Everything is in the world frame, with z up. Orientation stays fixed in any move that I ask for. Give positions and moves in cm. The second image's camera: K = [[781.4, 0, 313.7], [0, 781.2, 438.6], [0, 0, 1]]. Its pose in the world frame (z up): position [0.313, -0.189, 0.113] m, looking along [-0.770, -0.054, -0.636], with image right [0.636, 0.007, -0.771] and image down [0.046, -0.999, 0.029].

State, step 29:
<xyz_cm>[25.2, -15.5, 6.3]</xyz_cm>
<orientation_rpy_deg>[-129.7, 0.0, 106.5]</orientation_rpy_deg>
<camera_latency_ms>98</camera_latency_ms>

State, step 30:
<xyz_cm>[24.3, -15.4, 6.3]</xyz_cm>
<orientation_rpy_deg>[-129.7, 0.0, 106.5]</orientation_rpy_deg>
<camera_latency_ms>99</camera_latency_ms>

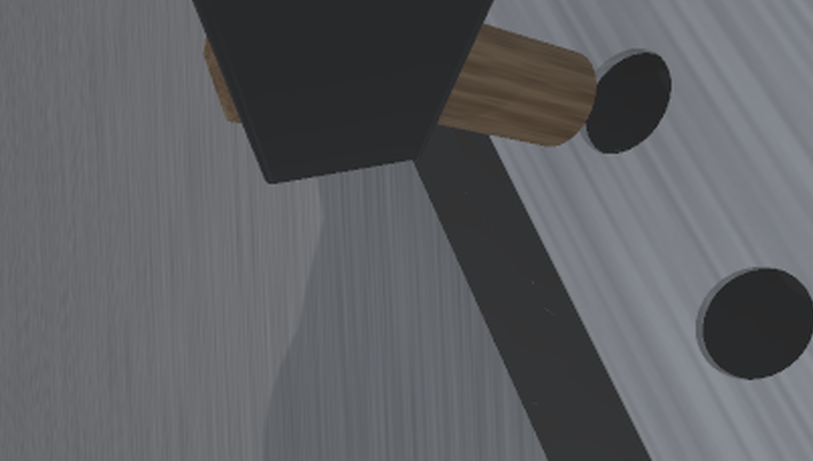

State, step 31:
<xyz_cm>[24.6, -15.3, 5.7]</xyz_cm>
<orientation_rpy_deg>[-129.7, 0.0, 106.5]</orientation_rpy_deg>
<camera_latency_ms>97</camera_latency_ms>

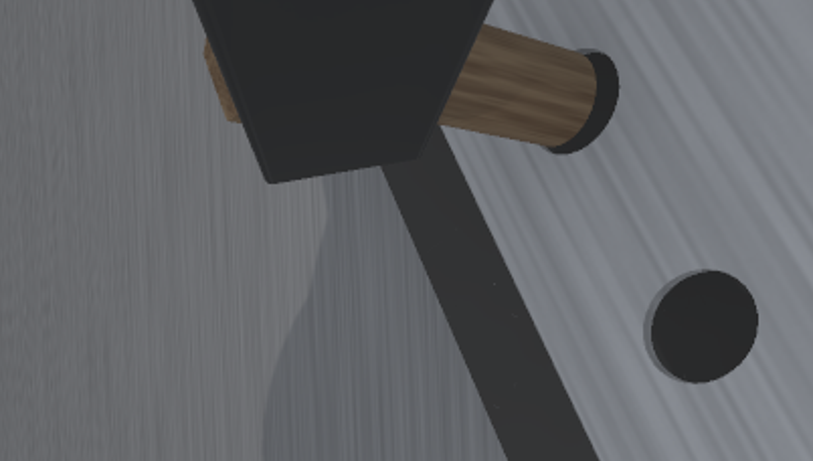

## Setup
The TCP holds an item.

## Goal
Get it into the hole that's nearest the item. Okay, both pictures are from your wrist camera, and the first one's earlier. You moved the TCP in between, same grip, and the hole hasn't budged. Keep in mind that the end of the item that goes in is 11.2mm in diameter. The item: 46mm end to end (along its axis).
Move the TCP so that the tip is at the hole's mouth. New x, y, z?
[24.7, -15.3, 5.6]
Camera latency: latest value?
97 ms
